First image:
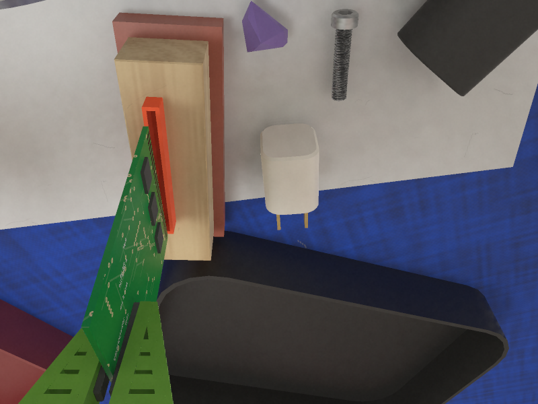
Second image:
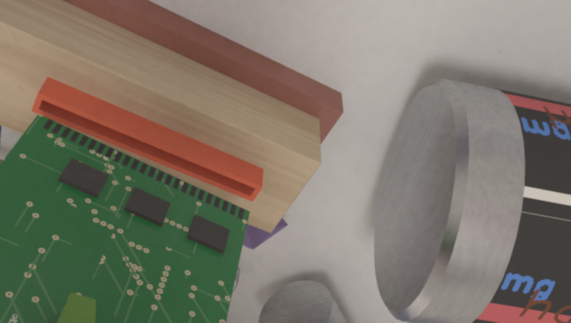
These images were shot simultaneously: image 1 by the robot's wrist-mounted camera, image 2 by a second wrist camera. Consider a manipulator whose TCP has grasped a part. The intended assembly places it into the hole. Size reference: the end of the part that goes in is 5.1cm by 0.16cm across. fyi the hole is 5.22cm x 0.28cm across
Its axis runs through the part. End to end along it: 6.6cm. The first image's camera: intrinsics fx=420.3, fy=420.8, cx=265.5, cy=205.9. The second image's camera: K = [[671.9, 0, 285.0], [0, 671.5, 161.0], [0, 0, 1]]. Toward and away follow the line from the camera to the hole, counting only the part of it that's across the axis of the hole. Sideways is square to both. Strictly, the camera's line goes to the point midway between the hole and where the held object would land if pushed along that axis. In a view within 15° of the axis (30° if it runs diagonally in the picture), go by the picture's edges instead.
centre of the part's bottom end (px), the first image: [157, 188]
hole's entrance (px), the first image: [159, 178]
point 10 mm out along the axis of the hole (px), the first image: [154, 195]
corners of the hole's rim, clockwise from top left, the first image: [146, 110], [155, 111], [170, 231], [163, 231]
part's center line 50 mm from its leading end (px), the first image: [127, 319]
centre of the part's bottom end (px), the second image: [146, 166]
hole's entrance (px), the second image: [151, 150]
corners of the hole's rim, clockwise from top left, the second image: [42, 99], [255, 188], [250, 196], [38, 109]
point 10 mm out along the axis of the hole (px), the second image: [143, 177]
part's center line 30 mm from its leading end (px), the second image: [104, 259]
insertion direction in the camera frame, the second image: [0.01, -0.61, 0.80]
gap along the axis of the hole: 5.7 mm
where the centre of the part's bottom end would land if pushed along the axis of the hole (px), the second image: [151, 151]
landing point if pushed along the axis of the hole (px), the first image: [160, 178]
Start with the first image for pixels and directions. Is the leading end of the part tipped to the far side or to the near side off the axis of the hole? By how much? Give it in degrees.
near side, 5 deg
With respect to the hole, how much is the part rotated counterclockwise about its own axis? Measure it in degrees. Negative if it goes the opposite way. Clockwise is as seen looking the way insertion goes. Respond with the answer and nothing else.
1
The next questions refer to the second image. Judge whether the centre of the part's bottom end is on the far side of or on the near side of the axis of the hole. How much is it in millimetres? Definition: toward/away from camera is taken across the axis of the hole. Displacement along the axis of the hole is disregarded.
far side, 0.1 mm
